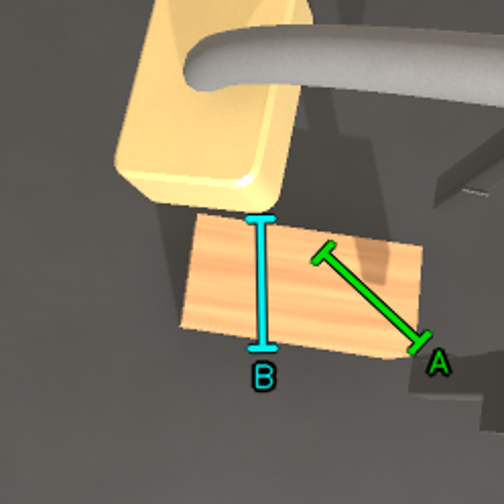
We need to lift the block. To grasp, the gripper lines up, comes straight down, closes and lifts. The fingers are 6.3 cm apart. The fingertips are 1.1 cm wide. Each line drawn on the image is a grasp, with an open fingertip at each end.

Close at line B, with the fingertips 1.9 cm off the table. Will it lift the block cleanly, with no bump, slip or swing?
Yes.
